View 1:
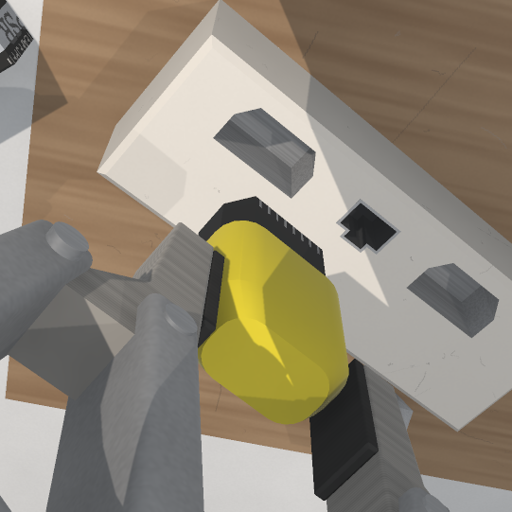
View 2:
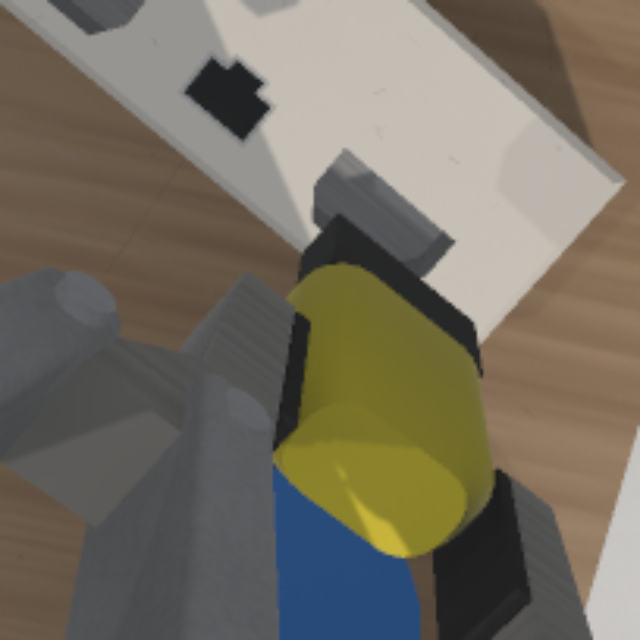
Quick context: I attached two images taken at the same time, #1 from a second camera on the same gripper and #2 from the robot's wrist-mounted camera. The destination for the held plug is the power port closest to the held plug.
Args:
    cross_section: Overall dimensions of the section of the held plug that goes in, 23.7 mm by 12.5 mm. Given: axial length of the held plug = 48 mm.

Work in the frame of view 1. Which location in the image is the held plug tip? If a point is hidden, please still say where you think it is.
(267, 246)
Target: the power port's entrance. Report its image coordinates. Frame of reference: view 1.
(270, 149)
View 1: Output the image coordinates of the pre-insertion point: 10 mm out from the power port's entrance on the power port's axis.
(269, 168)
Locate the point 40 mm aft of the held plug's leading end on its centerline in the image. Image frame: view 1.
(266, 345)
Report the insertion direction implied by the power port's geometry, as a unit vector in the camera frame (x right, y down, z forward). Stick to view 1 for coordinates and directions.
[0.02, -0.53, 0.85]
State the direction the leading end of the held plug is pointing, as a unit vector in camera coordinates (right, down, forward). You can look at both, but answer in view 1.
[0.00, -0.40, 0.92]
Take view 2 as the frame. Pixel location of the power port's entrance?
(375, 224)
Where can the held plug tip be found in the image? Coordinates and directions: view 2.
(376, 301)
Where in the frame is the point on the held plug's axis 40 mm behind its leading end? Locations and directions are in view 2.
(375, 443)
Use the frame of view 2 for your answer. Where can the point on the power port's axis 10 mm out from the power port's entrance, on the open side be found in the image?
(376, 236)
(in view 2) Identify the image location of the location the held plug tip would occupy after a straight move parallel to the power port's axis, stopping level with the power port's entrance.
(373, 234)
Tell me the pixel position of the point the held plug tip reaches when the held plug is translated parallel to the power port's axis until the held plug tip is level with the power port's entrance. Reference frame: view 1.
(272, 143)
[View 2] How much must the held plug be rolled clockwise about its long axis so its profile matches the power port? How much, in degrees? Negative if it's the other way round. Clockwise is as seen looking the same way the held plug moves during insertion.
0
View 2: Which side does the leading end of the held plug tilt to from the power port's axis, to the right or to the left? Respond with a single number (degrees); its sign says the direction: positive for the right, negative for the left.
1
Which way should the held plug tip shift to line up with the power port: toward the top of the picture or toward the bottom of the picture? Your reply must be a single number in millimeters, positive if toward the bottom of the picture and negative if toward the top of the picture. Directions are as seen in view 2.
-2
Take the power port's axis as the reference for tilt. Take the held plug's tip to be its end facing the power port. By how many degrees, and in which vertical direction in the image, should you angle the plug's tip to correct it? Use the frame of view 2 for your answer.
8° down
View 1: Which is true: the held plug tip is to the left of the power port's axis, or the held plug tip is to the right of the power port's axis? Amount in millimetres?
0 mm
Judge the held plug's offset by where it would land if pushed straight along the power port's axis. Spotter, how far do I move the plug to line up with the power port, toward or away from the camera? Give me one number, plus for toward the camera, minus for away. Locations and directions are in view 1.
-2 mm
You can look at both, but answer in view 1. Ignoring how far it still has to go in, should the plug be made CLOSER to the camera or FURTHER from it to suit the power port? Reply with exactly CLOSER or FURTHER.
FURTHER
